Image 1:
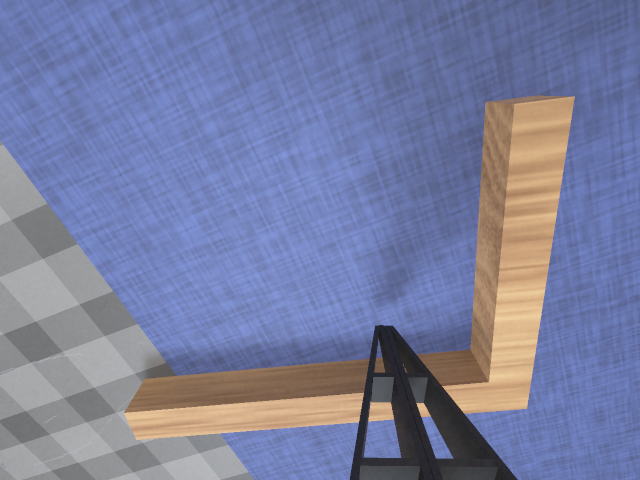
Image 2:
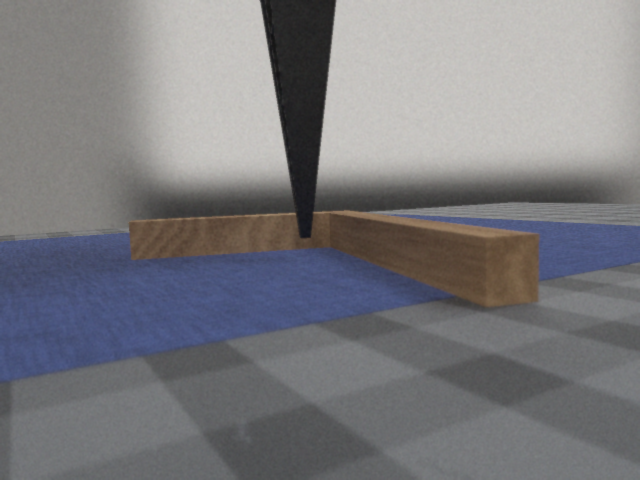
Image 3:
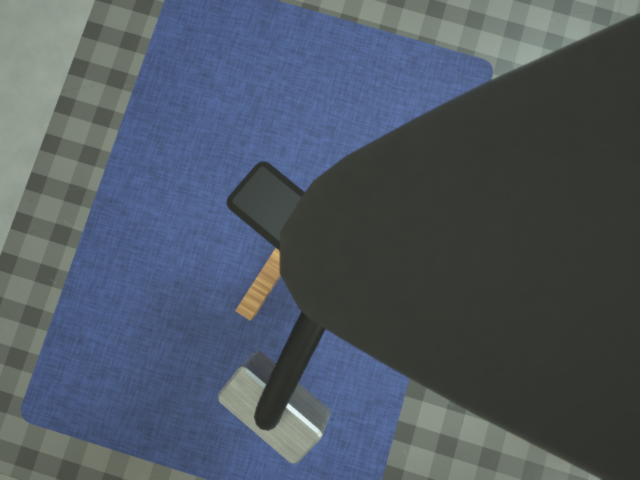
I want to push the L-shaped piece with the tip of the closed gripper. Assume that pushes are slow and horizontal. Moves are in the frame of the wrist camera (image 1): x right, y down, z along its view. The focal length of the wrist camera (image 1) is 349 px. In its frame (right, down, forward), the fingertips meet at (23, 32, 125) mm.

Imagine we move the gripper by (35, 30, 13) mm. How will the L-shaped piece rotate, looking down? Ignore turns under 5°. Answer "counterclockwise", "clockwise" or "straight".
clockwise
